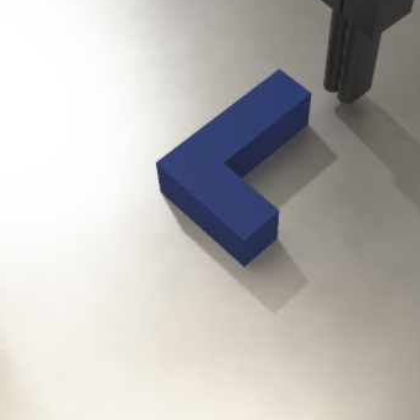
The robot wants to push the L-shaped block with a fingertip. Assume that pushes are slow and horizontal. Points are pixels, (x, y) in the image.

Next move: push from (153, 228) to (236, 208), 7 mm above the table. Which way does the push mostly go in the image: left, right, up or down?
right

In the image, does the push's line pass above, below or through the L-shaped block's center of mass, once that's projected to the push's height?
Below it

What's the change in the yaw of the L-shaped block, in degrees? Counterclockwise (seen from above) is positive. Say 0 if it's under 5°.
17
